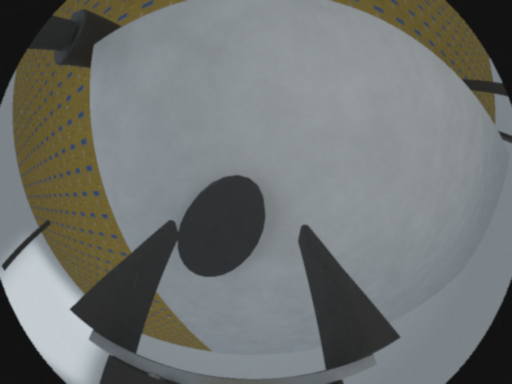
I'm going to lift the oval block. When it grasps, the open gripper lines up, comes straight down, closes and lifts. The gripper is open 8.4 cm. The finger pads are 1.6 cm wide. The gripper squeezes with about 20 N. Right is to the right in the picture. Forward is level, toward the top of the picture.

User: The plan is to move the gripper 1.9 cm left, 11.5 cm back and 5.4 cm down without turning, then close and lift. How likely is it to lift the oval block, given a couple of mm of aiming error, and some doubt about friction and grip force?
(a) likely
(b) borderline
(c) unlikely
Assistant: c

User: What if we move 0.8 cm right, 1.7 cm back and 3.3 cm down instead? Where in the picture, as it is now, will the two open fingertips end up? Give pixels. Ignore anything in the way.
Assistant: (202, 222) and (296, 224)

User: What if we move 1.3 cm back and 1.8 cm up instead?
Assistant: (172, 259) and (302, 265)

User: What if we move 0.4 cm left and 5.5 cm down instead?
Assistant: (195, 195) and (282, 197)

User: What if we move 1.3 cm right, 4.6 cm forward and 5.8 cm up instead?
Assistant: (109, 217) and (400, 223)
